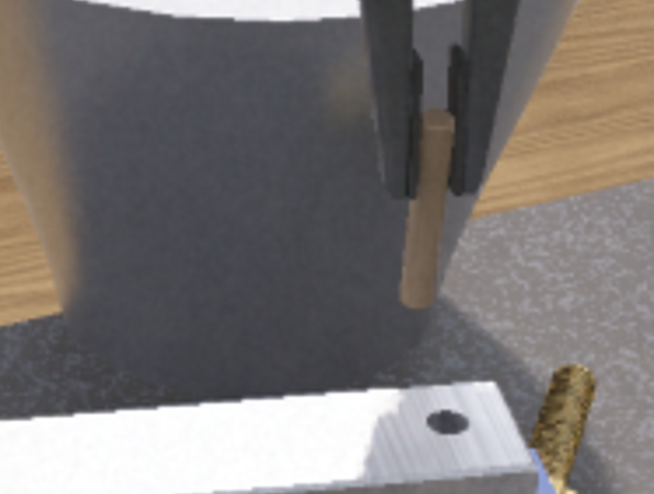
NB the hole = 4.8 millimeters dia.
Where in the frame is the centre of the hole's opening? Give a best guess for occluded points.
(447, 422)

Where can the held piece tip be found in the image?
(416, 299)

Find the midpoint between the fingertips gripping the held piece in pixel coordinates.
(431, 190)

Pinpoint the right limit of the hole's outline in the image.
(469, 424)

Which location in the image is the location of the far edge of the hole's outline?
(448, 410)

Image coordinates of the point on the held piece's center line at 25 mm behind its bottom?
(436, 127)

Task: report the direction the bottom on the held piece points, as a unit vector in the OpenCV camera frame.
[-0.03, 0.80, 0.60]

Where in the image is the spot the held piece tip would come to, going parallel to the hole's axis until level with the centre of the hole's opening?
(416, 309)

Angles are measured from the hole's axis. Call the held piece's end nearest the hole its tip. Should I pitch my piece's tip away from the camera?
No.

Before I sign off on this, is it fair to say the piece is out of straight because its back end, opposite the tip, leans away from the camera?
No

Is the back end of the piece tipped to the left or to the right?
right

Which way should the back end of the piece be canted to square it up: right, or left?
It should be canted left.

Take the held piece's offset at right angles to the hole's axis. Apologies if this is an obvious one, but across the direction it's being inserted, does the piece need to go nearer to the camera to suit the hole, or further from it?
nearer

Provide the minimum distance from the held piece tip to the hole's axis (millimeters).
23 mm
